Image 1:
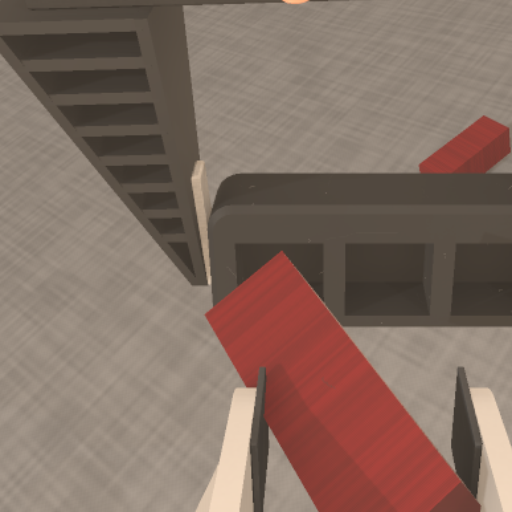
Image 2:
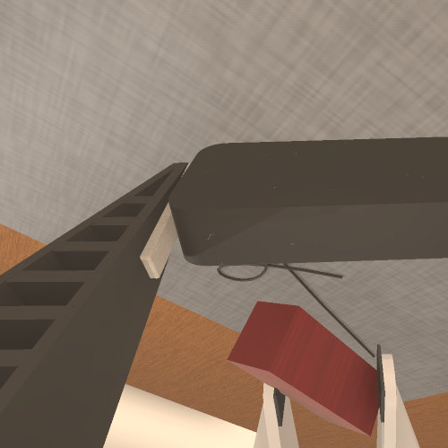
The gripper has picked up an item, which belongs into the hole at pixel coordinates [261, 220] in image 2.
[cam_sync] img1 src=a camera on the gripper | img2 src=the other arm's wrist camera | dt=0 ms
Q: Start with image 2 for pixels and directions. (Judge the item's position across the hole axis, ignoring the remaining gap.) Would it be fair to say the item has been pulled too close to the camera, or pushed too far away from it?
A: pulled

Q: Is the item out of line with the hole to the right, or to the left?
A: left

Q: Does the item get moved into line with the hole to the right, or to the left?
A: right

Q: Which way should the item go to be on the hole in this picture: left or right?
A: right

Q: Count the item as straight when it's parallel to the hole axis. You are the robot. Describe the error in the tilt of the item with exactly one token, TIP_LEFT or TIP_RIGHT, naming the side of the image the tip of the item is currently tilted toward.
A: TIP_LEFT

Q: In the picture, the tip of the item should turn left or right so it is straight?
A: right

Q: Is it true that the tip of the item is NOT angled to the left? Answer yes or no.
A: no
